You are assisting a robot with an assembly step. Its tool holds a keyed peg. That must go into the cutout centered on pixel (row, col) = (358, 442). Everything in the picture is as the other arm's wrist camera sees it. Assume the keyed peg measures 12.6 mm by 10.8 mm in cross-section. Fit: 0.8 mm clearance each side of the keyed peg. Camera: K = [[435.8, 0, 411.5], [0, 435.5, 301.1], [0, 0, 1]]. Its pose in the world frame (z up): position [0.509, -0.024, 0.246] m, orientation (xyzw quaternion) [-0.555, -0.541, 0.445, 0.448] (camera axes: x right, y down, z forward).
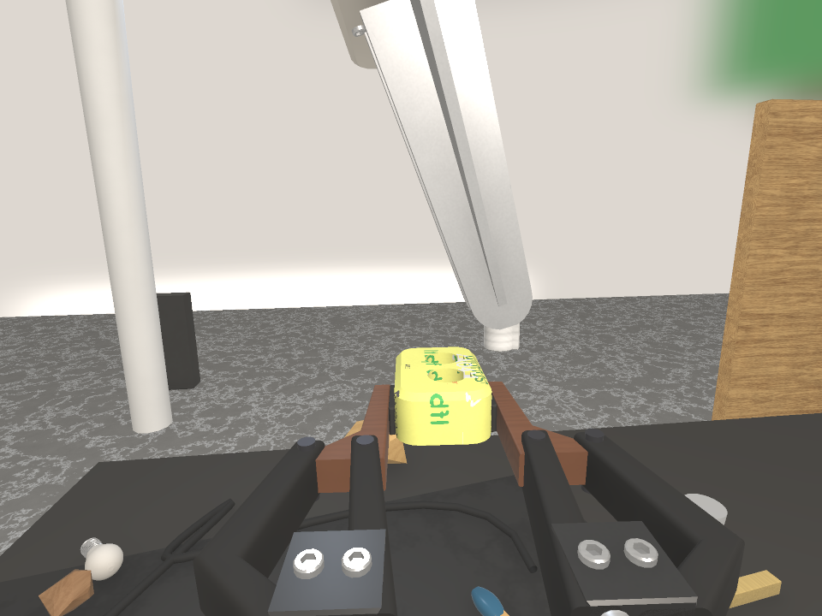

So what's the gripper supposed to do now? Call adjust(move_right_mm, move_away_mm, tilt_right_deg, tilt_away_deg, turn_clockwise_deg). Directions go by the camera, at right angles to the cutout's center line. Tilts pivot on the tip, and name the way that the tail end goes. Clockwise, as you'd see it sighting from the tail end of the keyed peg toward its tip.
adjust(-20.2, -4.4, 0, 0, -23)
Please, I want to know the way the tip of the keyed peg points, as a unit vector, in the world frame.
[0.00, 0.01, -1.00]
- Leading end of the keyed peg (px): (498, 347)
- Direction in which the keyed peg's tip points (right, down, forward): [0.02, 0.98, 0.20]
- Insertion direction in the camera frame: [0.02, 0.98, 0.20]
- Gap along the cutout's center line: 2.9 mm
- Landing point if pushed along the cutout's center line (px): (498, 355)
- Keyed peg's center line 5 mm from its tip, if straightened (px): (498, 334)
